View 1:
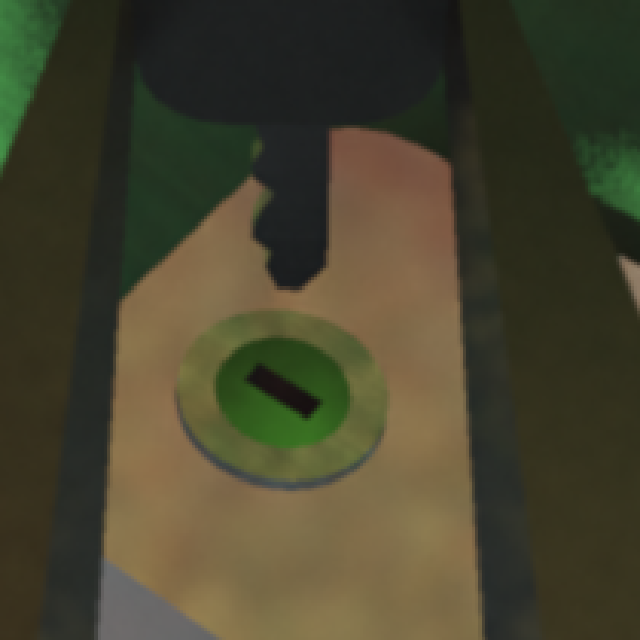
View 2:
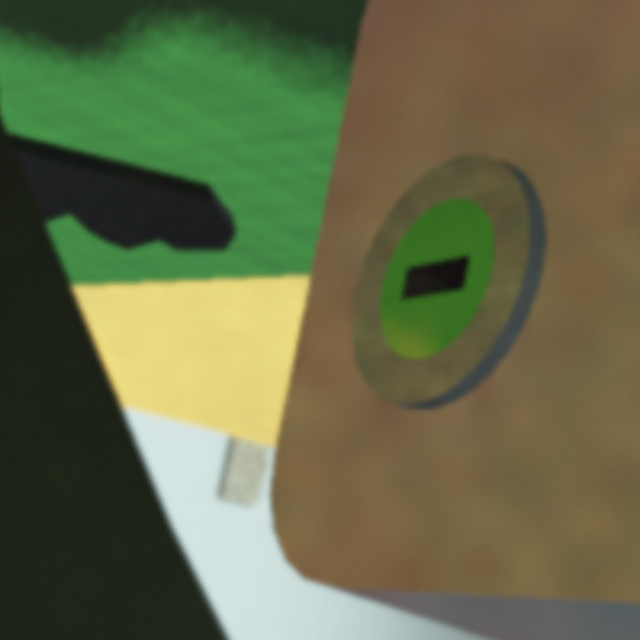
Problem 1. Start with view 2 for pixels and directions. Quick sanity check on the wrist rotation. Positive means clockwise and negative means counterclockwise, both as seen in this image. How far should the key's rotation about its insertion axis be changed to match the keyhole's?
34°
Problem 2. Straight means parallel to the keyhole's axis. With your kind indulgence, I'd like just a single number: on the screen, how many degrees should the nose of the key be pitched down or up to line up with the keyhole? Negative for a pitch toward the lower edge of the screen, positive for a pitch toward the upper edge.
-6°
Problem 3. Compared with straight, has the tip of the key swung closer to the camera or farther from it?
closer
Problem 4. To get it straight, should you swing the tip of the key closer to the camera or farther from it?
farther
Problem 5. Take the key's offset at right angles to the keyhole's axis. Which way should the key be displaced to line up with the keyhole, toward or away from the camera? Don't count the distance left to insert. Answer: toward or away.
away
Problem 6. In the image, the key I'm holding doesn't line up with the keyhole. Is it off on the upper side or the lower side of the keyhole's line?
lower
